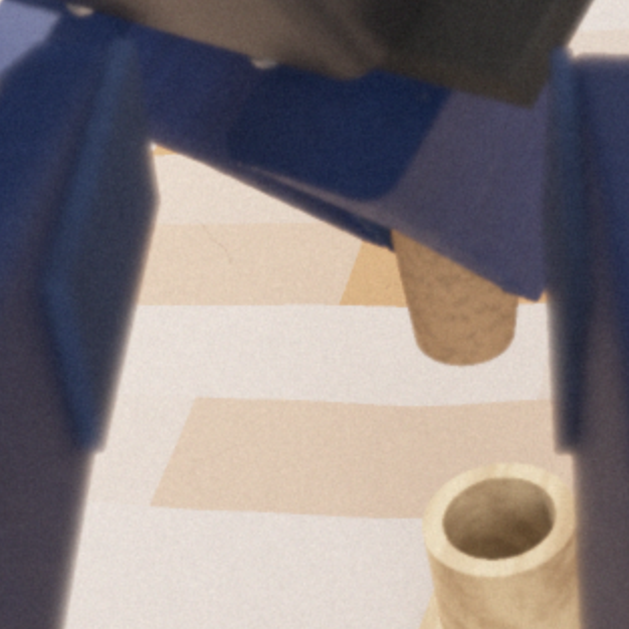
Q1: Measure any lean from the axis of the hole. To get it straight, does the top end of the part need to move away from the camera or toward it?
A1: Away
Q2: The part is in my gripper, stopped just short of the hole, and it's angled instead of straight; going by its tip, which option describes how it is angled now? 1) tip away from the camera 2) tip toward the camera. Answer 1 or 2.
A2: 1
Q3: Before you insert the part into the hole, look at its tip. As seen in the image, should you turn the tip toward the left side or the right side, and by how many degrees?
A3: The right side, 4 degrees
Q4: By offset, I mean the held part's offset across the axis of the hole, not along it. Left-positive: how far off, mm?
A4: 0.9 mm
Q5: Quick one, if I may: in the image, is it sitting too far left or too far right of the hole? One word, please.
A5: left
